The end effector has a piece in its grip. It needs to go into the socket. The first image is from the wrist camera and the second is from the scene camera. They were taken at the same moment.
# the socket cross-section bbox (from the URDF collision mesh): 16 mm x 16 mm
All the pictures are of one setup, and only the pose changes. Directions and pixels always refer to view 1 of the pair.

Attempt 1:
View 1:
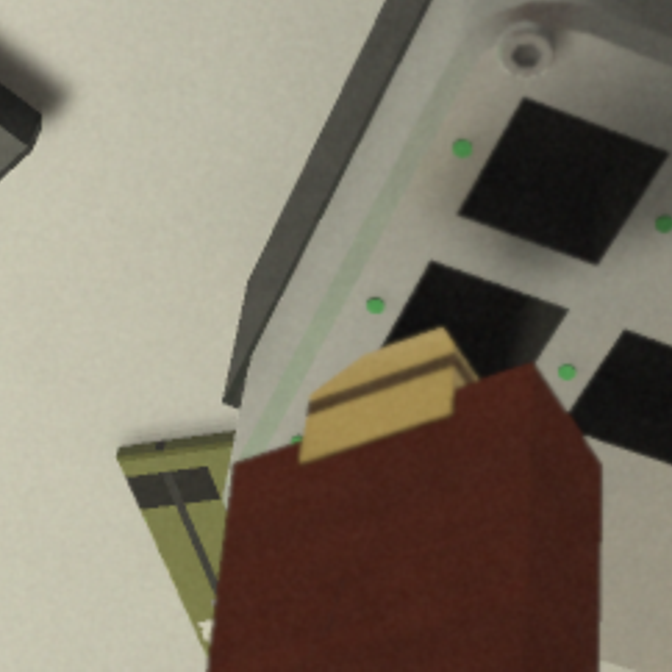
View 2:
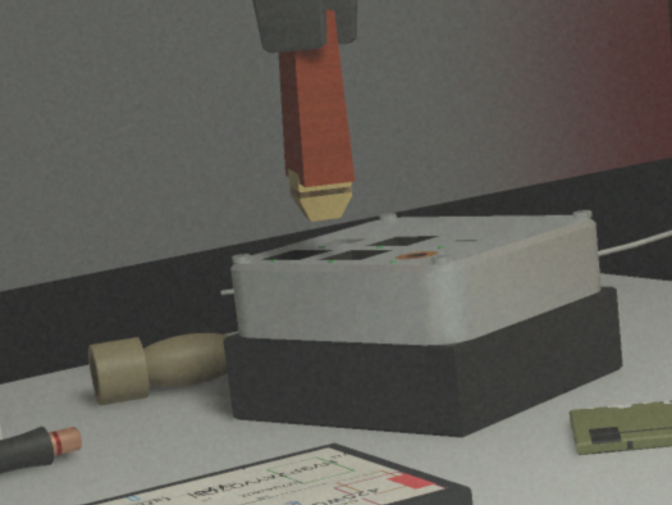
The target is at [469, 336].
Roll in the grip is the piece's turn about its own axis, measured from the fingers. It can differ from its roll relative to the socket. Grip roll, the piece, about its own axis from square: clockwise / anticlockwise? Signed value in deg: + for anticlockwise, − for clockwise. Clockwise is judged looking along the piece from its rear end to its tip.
28
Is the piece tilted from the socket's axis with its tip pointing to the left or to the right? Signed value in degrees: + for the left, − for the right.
-1
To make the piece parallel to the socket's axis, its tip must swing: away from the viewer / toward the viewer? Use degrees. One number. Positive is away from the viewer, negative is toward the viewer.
2
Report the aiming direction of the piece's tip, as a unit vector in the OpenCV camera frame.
[0.04, -0.52, 0.85]

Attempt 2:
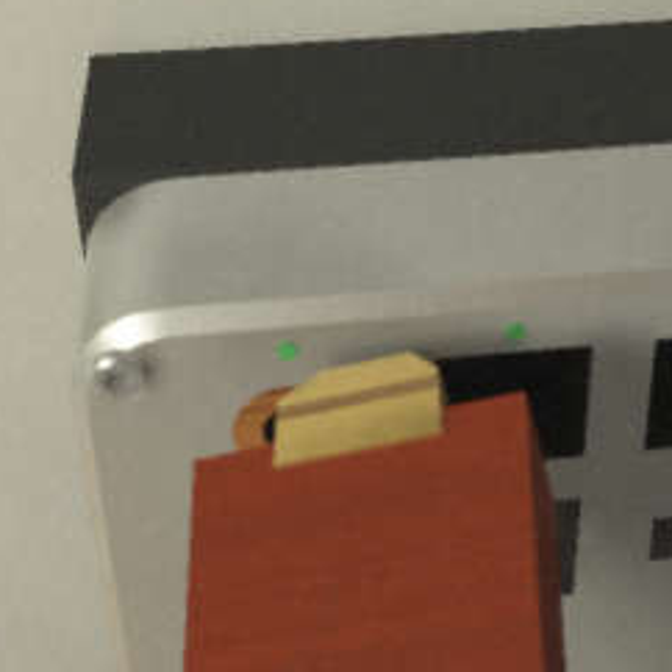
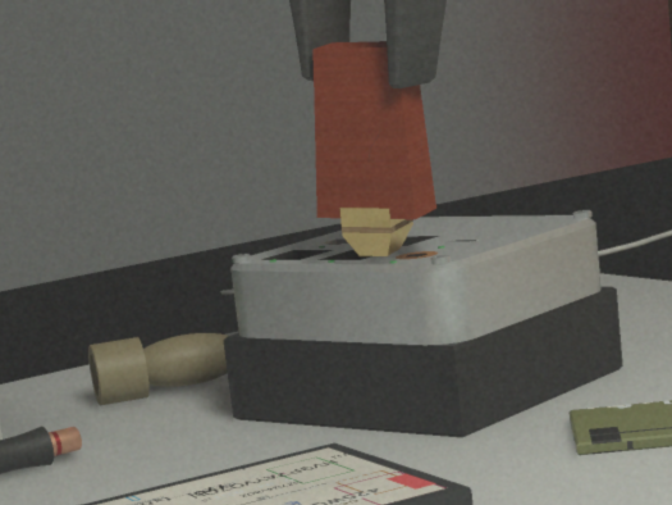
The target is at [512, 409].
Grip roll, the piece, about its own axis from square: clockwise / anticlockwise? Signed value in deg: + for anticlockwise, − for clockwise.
13
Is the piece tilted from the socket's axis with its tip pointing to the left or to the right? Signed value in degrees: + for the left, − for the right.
-4
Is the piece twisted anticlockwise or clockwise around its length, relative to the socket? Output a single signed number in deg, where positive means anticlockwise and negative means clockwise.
13
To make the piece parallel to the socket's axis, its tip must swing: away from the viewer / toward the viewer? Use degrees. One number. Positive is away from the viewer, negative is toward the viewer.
-3
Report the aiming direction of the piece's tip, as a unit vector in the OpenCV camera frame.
[-0.05, -0.46, 0.89]
